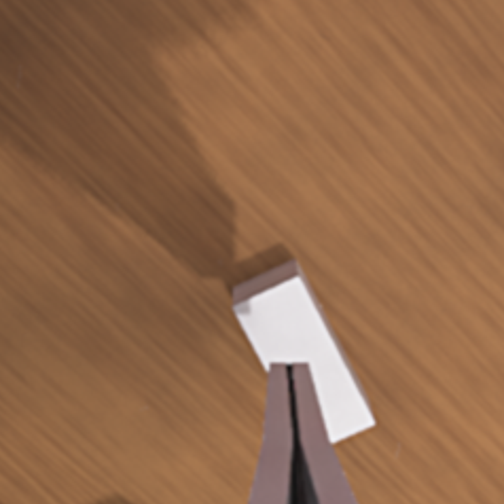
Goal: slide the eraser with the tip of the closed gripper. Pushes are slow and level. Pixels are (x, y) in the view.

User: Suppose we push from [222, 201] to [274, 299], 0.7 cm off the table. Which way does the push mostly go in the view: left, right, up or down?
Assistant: down

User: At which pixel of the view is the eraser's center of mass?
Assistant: [303, 355]

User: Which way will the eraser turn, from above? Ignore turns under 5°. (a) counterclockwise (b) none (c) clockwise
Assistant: b
